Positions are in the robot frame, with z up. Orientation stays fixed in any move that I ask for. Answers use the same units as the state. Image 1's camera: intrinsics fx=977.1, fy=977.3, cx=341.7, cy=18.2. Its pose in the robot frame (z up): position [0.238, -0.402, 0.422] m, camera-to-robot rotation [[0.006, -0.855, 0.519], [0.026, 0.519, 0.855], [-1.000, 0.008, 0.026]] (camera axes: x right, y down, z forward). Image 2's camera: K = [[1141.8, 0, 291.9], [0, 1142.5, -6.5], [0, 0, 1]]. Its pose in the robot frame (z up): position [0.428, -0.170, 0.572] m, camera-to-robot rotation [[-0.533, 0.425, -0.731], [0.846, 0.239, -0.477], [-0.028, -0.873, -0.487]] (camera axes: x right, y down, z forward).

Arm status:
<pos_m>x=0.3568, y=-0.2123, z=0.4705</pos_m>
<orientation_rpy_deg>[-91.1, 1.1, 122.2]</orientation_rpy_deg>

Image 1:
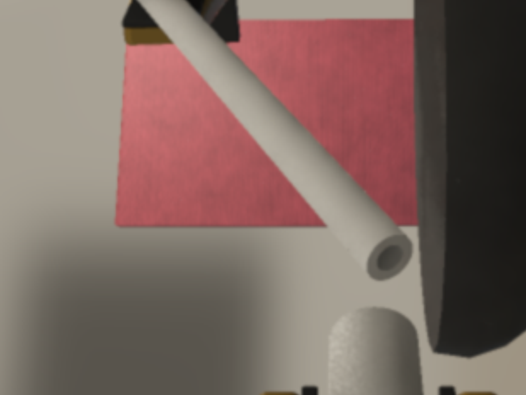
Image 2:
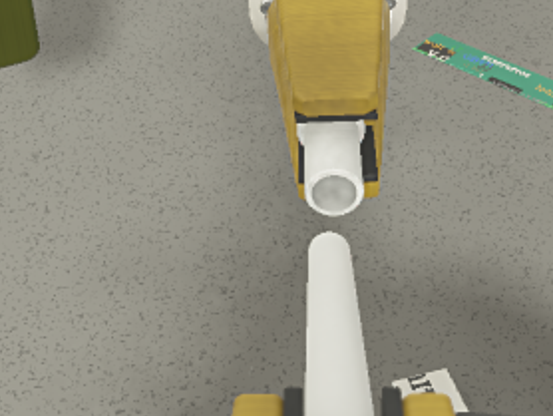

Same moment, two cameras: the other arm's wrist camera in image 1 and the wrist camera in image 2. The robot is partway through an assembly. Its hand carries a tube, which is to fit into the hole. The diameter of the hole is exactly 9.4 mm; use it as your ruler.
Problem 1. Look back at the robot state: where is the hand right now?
x=0.3568, y=-0.2123, z=0.4705
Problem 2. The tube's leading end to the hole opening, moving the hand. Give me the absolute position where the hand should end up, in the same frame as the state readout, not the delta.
x=0.3435, y=-0.2190, z=0.4731
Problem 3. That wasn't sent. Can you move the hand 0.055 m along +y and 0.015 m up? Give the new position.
x=0.3568, y=-0.1573, z=0.4855
